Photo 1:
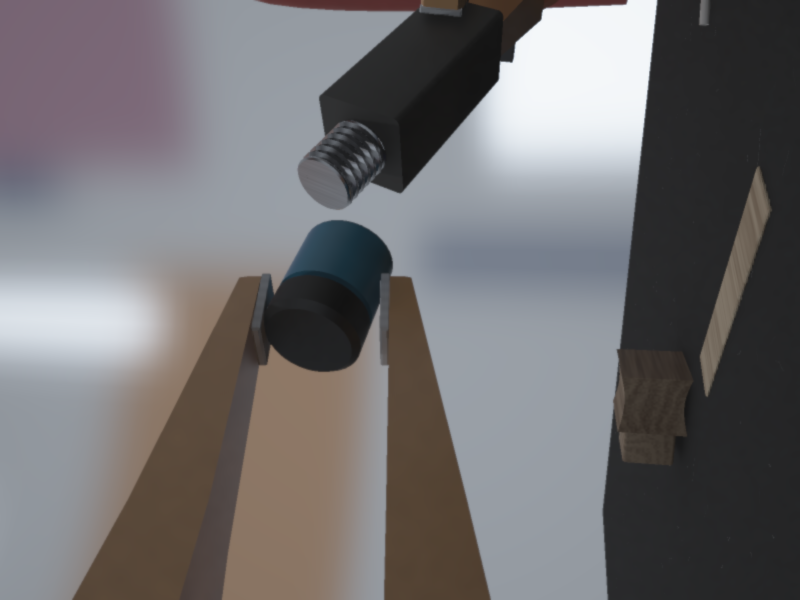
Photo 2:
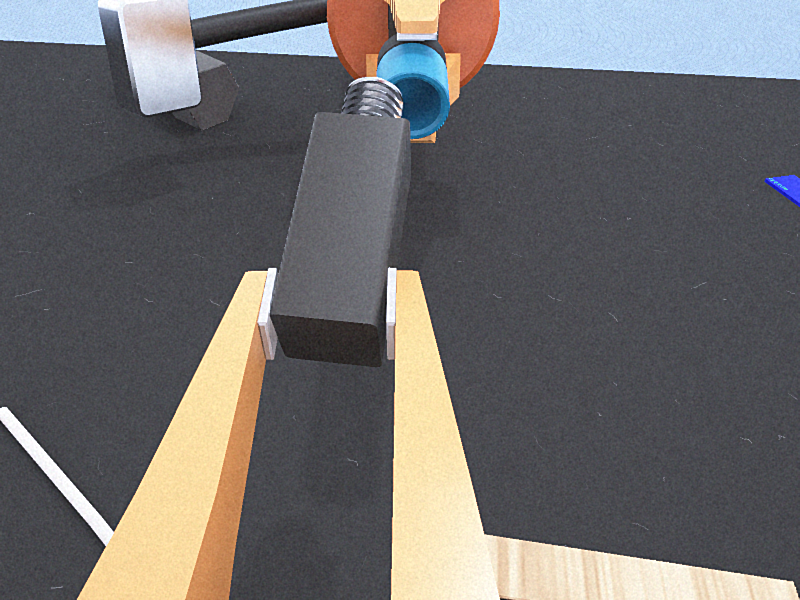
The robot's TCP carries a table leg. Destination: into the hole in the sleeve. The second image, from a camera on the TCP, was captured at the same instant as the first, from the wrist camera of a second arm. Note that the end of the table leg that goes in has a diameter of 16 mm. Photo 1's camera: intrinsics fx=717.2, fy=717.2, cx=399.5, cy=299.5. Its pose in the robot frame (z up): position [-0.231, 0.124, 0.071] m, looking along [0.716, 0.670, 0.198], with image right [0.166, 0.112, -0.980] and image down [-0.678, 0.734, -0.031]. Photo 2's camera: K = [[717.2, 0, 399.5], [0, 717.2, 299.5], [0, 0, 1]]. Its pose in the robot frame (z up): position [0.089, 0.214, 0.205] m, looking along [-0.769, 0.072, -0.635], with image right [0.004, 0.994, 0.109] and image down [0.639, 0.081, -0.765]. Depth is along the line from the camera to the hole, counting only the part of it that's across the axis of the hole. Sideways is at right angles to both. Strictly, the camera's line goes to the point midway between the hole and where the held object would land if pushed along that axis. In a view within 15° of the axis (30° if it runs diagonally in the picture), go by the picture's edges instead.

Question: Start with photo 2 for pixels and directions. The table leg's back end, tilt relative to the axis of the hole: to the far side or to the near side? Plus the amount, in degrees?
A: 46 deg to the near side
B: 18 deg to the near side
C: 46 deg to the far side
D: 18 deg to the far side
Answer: D
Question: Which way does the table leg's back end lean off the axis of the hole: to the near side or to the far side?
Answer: Far side
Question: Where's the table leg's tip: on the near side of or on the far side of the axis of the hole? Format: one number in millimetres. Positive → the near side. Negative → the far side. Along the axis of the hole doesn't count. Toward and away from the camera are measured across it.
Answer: +10
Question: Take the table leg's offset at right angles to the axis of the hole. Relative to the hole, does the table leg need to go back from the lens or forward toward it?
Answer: Back from the lens, 10 mm.
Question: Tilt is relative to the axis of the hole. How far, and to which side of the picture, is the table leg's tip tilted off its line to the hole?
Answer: 6° to the right
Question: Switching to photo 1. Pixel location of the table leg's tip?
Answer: [322, 185]
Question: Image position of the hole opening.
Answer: [348, 256]
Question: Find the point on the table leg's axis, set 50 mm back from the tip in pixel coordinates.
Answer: [427, 78]
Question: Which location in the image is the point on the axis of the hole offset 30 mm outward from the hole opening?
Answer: [382, 184]
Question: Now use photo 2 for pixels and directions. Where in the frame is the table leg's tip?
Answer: [374, 97]
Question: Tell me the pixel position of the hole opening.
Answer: [412, 107]
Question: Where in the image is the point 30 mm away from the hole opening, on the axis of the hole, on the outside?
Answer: [413, 166]
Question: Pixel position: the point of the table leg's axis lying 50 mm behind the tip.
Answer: [344, 256]
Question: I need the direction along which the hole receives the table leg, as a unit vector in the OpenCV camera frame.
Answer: [0.01, -0.70, 0.71]
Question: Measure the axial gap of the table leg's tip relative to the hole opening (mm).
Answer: 12 mm
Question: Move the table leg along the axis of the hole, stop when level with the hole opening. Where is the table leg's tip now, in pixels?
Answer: [376, 75]
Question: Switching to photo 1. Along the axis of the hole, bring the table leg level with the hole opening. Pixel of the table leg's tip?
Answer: [305, 215]
